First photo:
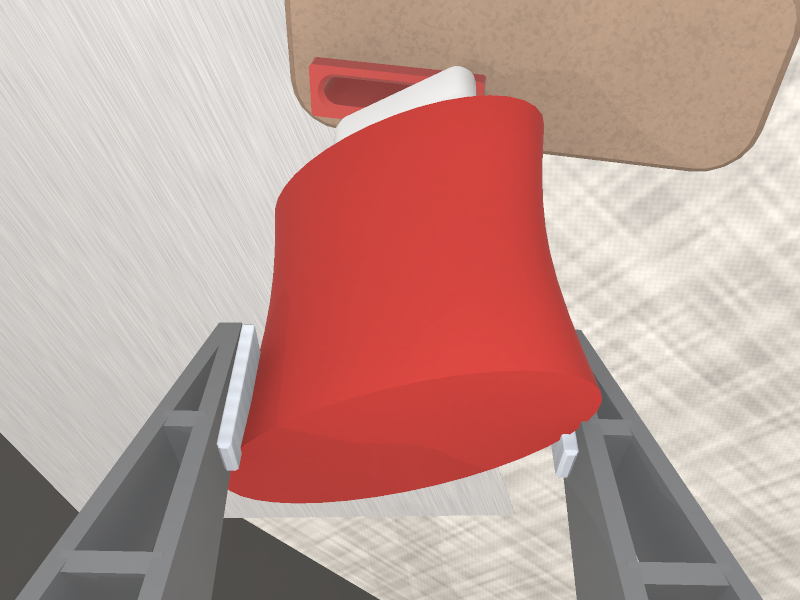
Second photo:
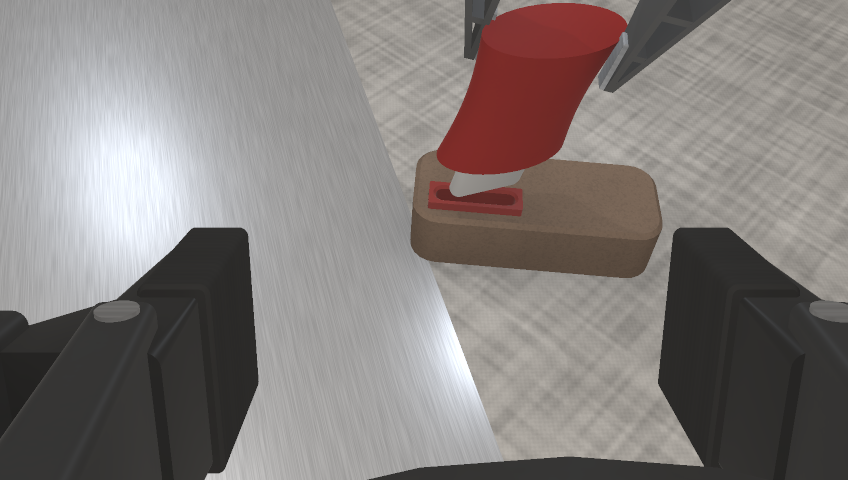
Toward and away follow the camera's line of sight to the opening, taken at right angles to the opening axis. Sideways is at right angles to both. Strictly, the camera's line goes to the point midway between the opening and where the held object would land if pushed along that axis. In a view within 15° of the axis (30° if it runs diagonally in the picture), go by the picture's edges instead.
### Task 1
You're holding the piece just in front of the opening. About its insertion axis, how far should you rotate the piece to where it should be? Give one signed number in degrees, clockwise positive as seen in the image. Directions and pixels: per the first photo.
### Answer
+29°

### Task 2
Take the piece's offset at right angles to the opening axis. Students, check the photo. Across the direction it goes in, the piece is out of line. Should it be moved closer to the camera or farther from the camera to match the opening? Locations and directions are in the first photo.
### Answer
Farther

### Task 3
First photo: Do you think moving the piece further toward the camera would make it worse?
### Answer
Yes

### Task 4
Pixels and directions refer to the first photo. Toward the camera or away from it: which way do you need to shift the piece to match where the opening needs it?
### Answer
Away

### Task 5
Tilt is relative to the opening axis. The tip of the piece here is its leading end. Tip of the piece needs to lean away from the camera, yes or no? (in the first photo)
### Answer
Yes

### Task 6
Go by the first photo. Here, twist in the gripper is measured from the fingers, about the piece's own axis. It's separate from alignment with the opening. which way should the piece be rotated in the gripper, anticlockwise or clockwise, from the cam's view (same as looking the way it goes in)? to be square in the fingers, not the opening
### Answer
clockwise

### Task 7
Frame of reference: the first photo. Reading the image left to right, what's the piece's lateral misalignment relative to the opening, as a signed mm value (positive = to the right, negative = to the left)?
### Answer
+2 mm

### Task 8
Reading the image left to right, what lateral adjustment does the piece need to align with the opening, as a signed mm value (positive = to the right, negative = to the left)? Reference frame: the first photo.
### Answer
-2 mm

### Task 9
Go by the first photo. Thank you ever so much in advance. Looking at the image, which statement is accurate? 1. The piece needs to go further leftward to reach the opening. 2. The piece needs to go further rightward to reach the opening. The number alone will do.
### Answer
1

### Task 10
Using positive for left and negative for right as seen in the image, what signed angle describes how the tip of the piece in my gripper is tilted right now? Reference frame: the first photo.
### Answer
12°

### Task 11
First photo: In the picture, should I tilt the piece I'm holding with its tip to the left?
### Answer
No
